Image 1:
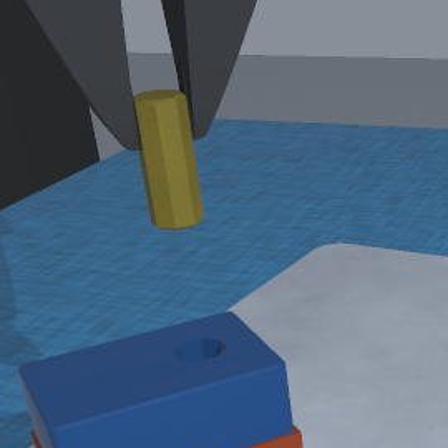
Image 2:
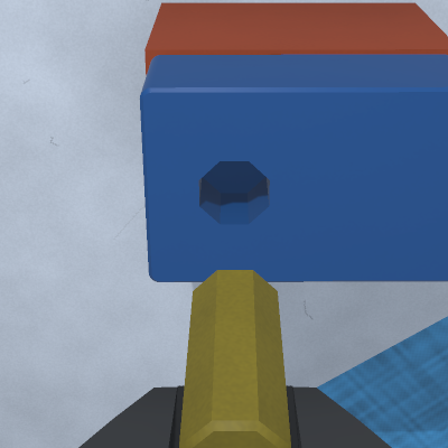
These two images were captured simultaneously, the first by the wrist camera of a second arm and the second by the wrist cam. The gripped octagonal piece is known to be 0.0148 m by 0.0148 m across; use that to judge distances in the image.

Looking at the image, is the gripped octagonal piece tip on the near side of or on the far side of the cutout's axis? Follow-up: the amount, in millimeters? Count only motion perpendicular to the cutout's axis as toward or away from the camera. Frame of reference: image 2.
0 mm
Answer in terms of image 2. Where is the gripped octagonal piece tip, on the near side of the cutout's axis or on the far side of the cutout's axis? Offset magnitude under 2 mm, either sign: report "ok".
ok
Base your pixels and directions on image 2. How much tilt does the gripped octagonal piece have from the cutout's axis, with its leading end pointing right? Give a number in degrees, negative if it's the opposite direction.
+0.4
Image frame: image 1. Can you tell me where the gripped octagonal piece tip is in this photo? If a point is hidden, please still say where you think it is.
(178, 222)
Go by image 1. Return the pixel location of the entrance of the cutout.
(199, 349)
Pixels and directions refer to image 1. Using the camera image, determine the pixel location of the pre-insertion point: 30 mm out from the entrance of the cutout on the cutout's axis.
(184, 263)
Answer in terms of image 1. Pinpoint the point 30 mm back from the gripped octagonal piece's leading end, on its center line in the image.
(161, 122)
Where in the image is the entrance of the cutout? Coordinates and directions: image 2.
(234, 193)
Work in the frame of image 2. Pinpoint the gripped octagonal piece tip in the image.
(235, 302)
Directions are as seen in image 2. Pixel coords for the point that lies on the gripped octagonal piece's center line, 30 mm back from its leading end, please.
(235, 426)
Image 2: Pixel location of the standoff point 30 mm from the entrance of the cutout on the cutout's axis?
(235, 263)
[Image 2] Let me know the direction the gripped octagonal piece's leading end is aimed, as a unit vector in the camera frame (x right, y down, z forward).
[0.00, -0.40, 0.92]
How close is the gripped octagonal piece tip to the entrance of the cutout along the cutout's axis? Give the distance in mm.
43 mm
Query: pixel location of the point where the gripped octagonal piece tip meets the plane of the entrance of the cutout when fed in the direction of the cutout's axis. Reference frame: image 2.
(233, 192)
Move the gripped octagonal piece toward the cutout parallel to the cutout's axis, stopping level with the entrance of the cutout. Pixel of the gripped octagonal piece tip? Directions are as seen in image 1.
(200, 349)
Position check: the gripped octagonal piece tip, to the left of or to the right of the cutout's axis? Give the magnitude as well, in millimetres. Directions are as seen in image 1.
0 mm
